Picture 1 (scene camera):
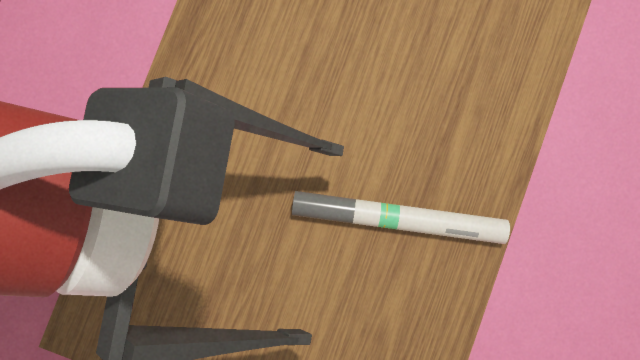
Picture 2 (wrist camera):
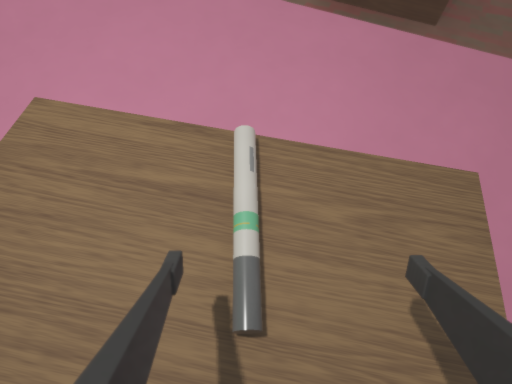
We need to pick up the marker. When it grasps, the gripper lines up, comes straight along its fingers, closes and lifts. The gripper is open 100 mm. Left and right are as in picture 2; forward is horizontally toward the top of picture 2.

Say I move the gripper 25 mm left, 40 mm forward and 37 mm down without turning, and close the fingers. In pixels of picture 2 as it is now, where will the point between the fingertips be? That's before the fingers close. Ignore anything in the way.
[241, 219]

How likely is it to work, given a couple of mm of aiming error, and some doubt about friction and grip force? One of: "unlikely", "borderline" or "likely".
unlikely

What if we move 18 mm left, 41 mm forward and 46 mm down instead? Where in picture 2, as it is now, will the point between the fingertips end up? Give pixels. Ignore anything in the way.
[253, 223]

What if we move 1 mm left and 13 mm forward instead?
[292, 236]

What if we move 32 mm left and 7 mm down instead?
[225, 267]

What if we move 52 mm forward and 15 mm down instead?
[286, 182]

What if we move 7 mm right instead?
[310, 264]

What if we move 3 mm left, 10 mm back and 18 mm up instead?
[297, 273]

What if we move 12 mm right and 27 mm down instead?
[312, 281]
